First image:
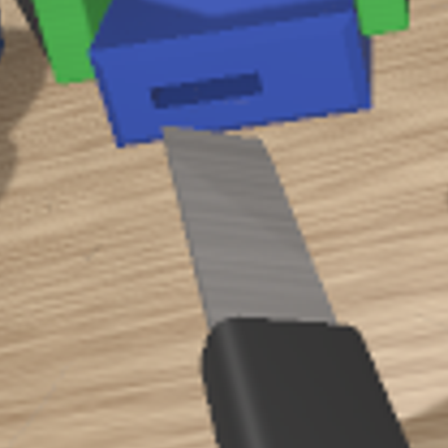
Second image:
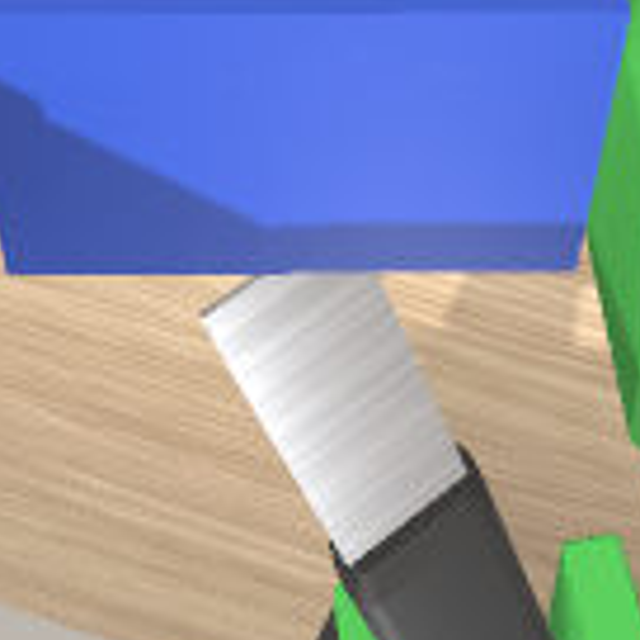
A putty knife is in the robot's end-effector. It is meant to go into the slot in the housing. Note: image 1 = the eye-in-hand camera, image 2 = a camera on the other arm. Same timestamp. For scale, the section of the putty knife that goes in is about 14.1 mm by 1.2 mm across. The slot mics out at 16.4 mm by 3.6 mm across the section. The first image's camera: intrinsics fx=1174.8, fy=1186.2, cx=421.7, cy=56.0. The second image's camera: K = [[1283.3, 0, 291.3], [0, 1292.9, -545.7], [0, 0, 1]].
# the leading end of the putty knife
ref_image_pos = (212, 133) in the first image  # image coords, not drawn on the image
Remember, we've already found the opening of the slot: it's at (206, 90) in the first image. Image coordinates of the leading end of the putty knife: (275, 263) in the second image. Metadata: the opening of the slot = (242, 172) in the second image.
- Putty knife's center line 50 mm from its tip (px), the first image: (284, 358)
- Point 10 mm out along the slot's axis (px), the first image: (197, 125)
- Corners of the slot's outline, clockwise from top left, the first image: (148, 88), (258, 72), (263, 93), (154, 109)
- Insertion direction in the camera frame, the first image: [-0.04, -0.45, 0.89]
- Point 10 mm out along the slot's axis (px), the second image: (244, 245)
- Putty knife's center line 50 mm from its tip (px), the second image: (411, 524)
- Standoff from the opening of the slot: 12.9 mm
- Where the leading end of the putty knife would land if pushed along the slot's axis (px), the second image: (274, 170)
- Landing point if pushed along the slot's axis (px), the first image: (222, 89)
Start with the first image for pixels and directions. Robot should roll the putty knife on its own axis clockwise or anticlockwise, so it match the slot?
anticlockwise
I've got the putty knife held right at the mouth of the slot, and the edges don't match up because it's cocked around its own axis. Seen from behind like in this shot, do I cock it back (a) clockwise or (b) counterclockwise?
b
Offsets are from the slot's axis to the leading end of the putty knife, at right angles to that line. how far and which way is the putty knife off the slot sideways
2.3 mm right
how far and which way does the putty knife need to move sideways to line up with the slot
2.3 mm left
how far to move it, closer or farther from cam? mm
farther, 0.9 mm
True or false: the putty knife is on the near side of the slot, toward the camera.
True
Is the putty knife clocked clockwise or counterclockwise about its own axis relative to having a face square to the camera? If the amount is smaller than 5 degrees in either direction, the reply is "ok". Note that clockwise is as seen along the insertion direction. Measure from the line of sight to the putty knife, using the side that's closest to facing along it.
Clockwise
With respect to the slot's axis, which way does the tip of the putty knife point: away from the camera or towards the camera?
Away
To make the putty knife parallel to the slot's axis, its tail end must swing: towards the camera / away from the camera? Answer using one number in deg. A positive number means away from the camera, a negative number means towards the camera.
7
